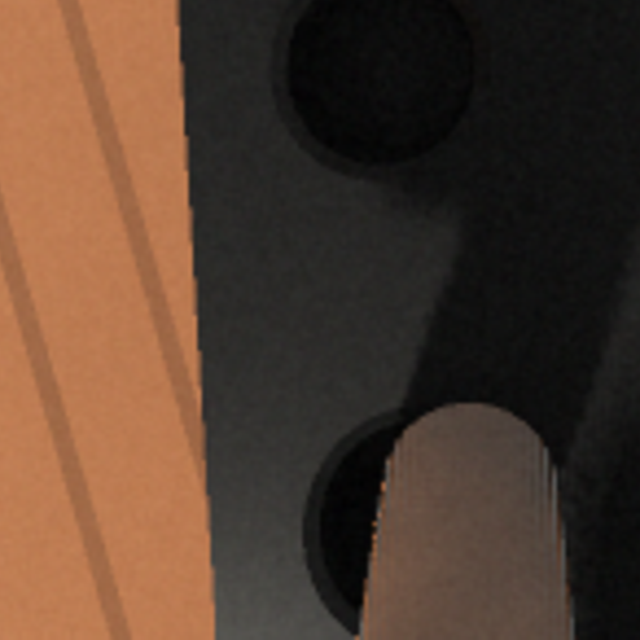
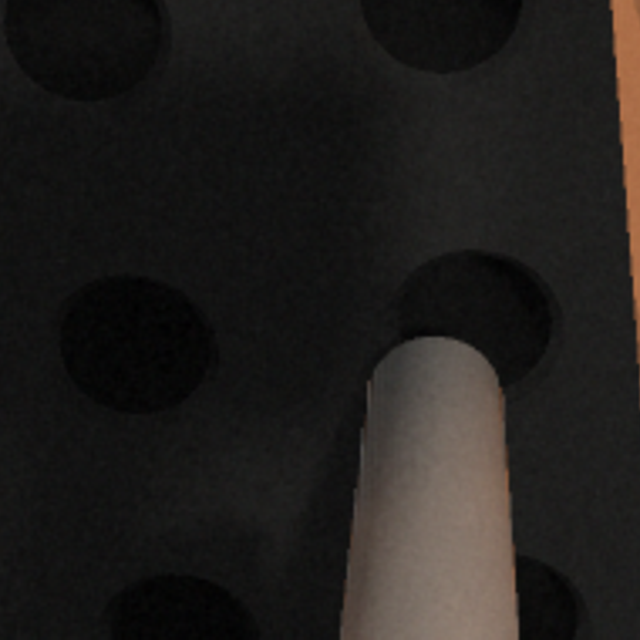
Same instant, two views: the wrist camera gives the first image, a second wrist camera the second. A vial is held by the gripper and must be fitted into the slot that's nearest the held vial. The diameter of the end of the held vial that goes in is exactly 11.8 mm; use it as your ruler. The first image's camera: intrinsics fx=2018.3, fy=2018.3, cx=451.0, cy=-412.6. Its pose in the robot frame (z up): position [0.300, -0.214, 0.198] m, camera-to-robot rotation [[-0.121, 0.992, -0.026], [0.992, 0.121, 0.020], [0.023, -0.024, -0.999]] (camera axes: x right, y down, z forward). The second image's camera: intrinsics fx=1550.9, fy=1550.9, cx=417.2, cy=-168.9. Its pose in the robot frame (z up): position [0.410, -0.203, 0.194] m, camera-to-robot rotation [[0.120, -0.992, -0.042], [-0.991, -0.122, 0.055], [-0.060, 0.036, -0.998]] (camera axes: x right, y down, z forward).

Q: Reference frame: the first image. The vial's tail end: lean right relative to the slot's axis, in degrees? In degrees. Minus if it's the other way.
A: -1.1
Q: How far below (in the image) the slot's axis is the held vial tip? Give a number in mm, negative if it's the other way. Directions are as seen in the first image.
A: -3
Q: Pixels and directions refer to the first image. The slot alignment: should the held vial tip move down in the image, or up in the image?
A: down
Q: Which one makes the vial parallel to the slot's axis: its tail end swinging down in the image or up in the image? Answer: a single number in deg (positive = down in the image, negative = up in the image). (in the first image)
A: -6.4
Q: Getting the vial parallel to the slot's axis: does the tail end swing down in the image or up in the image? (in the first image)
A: up
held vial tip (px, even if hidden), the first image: (469, 490)
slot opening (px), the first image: (418, 530)
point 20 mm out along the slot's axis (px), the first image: (414, 608)
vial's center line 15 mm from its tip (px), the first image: (468, 573)
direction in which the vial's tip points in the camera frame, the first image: [0.02, 0.12, 0.99]
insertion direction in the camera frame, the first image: [0.00, 0.23, 0.97]
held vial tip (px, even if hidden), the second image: (434, 395)
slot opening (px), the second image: (474, 330)
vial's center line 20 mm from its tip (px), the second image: (431, 528)
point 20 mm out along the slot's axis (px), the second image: (473, 474)
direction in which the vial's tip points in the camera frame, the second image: [0.02, -0.13, 0.99]
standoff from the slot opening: 5 mm
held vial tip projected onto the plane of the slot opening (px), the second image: (436, 364)
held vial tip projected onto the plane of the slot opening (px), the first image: (469, 476)
